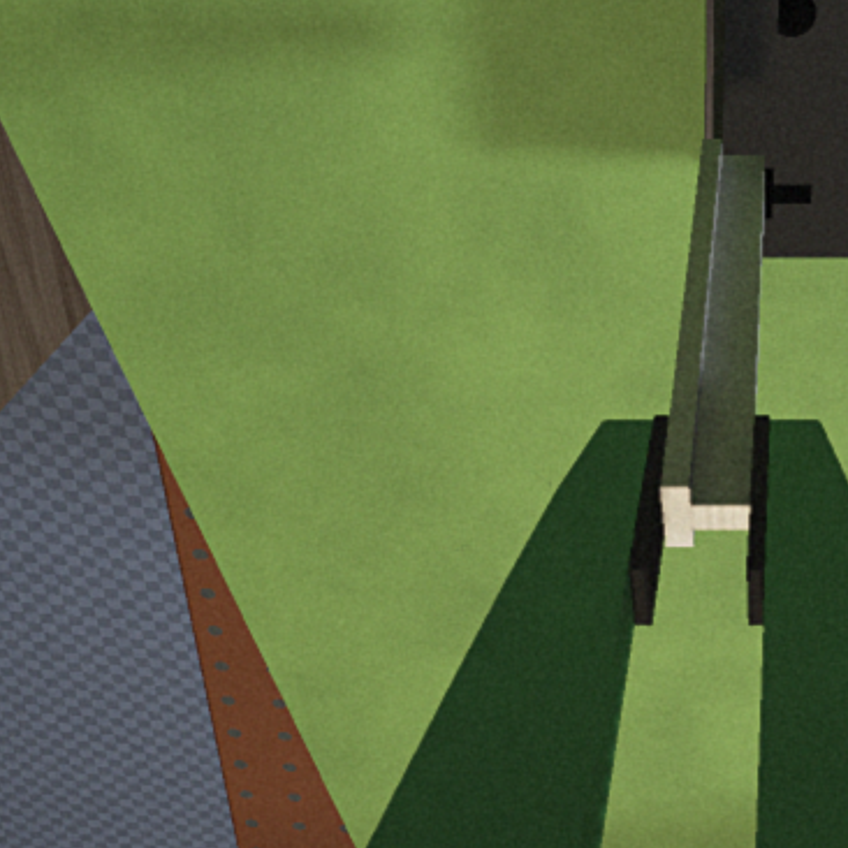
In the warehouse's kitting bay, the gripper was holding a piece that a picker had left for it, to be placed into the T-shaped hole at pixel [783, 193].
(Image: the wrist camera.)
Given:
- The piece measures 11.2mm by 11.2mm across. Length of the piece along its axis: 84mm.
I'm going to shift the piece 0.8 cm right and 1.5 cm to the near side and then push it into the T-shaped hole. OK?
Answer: Not yet. That move goes the wrong way. Swing the piece's tail end 6.3 deg right and 5.2 deg to the near side, pivoting on its tip. Roll it 3.2 deg clockwise, as seen from its tail end. Shift the piece 0.8 cm right and 1.5 cm to the far side. Then slide it straight in.
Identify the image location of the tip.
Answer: (734, 165)
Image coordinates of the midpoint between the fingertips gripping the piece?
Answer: (713, 442)
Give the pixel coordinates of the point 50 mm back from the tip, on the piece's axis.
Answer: (720, 342)
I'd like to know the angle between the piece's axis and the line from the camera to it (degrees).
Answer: 32.2 deg
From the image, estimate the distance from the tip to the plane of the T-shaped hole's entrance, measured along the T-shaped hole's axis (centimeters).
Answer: 1.4 cm
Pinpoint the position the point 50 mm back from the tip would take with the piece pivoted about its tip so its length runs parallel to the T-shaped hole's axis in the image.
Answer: (753, 314)
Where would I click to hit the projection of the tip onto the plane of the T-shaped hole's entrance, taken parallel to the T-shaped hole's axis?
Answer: (730, 132)
